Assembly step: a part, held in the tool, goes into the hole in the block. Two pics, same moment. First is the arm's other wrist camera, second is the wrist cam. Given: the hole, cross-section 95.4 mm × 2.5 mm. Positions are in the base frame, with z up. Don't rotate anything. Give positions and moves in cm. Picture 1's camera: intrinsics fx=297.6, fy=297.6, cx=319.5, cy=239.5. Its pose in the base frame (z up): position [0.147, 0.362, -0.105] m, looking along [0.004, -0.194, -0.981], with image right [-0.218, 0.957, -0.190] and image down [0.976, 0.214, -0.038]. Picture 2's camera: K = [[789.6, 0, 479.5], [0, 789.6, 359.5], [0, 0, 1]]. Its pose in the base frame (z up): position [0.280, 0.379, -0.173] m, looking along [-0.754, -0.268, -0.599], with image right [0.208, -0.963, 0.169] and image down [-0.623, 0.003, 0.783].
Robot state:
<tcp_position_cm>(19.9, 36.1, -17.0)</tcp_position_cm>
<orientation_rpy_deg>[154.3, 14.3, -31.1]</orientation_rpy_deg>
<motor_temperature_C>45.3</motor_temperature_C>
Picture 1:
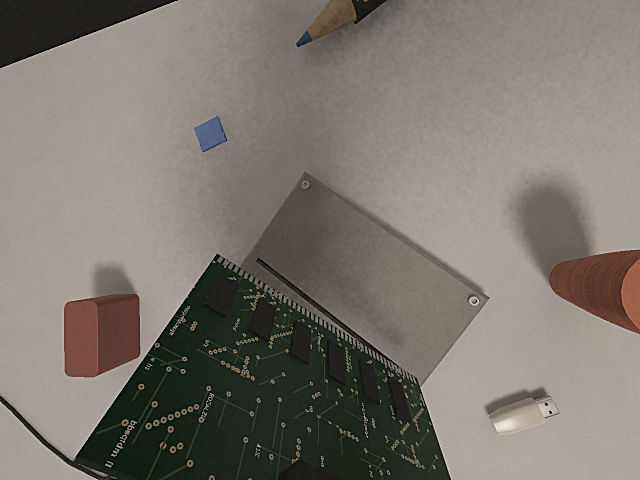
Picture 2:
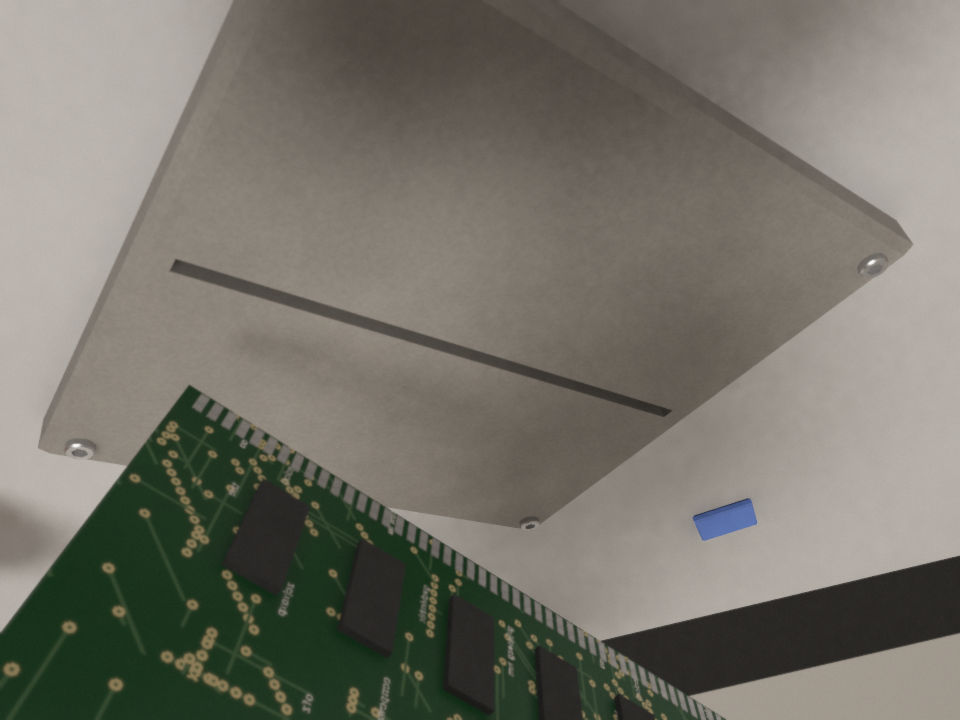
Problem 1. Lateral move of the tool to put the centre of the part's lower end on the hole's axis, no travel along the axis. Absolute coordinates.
(20.5, 35.8, -17.0)
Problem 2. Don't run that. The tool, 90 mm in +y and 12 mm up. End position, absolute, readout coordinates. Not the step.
(19.9, 45.1, -15.8)
